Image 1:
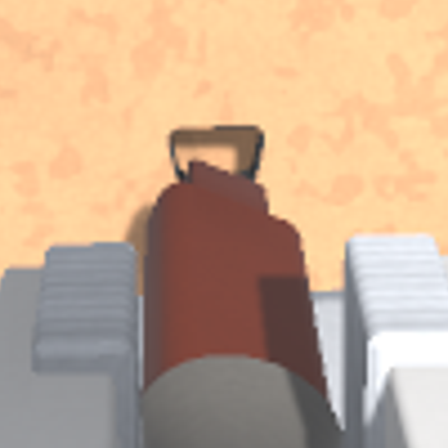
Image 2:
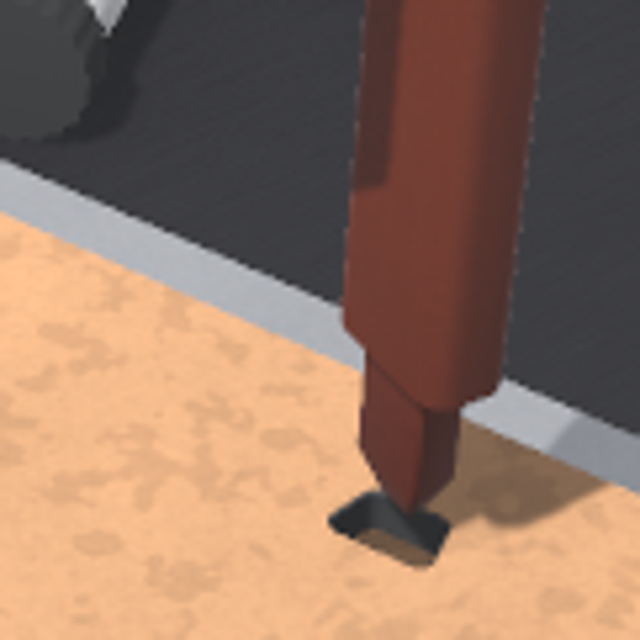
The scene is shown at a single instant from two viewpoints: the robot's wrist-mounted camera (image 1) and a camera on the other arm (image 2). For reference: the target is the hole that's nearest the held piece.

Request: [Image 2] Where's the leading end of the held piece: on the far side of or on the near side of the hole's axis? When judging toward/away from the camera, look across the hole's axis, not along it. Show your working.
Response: Image 2: tip at (406, 494), hole at (393, 526)
Image 1: tip at (218, 182), hole at (216, 157)
Let g be the gap along the axis, d the offset away from image 2's camera, and s the offset to the right in image 2
s ≈ 0.7 mm
In image 2 it looks 2.2 mm out along the axis: 0.74 g + 0.67 d = 2.2
In image 1 it looks 2.0 mm out along the axis: 0.33 g + 0.86 d + 0.38 s = 2.0
Solving: g = 1.8 mm, d = 1.3 mm
So: Far side
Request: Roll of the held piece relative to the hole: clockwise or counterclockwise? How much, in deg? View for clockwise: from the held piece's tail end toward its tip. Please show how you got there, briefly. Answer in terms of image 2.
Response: Across its tip, its midline runs from (392, 499) to (420, 488)
Matched to the hole, that would run from (397, 503) to (415, 485)
So it's rolled about 24° clockwise
So: Clockwise, 24°
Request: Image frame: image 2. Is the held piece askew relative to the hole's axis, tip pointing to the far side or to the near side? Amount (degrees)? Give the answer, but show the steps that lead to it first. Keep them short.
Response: If it were straight, the held piece would be seen about 49° from end-on
It's seen about 49° from end-on
Its tail end leans 49 - 49 = 0°
So: 0°
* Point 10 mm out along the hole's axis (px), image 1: (221, 199)
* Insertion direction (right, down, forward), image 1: [0.00, -0.40, 0.92]
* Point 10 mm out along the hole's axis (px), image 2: (402, 410)
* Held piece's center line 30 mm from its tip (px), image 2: (443, 118)
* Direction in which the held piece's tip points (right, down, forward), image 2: [-0.06, 0.75, 0.66]
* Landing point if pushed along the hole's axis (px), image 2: (404, 512)
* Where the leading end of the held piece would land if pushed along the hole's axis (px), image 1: (218, 175)
